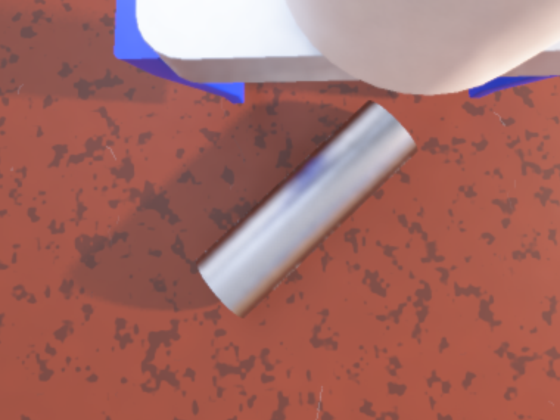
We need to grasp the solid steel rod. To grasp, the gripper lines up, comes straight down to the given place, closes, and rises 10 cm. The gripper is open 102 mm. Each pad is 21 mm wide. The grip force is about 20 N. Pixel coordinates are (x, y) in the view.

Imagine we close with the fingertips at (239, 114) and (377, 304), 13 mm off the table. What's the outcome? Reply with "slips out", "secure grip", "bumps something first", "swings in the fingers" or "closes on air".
secure grip
